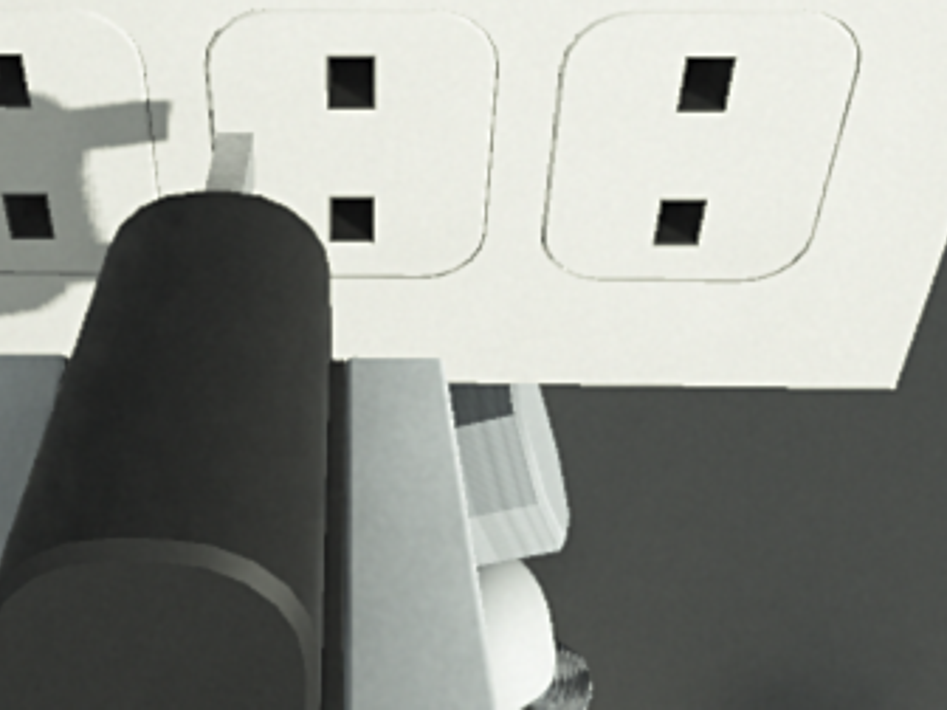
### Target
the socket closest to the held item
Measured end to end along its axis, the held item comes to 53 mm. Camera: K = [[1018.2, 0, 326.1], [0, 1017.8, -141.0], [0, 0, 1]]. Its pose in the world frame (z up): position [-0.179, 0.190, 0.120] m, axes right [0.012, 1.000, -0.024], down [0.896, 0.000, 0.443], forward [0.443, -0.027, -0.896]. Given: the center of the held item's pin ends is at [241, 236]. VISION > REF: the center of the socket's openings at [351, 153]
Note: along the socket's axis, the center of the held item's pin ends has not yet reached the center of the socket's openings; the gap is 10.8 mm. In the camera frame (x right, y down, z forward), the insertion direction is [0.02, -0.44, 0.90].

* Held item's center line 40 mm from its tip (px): [186, 573]
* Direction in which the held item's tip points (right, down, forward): [0.03, -0.31, 0.95]
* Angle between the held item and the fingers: 11 degrees
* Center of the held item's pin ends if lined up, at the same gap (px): [350, 219]
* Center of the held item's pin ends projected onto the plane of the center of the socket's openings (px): [249, 169]
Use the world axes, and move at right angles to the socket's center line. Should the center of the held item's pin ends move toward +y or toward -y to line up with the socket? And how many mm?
+y, 13 mm
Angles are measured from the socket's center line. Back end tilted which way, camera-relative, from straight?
Toward the camera.
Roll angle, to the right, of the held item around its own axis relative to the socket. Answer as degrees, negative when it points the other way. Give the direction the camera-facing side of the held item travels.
0
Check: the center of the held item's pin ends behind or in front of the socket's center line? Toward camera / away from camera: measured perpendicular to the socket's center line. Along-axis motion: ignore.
Behind
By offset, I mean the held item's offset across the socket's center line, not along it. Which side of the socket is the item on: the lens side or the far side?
the far side
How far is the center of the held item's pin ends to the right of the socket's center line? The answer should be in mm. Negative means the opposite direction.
-12
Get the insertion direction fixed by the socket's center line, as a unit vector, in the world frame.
[0.00, 0.00, -1.00]
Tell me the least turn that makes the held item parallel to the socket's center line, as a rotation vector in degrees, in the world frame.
[0, 8, 0]
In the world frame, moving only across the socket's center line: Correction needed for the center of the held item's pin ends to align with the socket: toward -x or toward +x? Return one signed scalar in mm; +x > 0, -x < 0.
-3
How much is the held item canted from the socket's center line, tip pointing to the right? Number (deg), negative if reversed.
1
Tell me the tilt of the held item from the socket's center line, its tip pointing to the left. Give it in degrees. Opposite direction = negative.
-1
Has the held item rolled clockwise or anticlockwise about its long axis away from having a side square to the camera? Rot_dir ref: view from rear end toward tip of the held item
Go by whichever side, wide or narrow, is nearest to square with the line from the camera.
Anticlockwise
